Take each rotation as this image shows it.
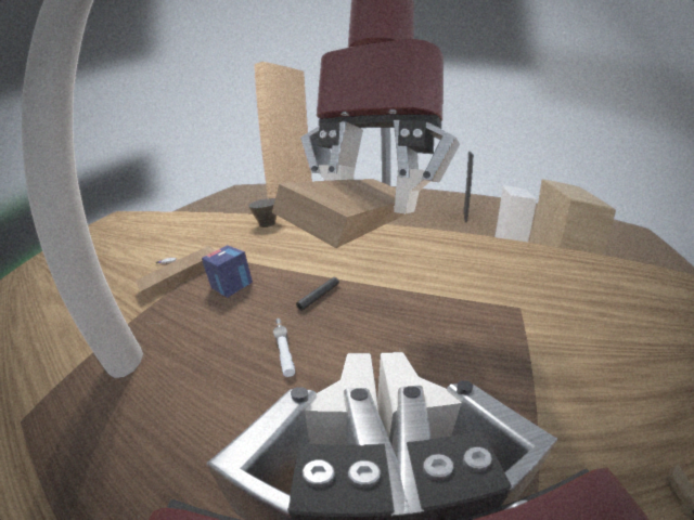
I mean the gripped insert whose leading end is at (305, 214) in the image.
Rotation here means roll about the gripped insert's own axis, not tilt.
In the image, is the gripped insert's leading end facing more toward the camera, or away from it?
Toward
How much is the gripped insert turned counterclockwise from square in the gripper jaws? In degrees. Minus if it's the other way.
-19
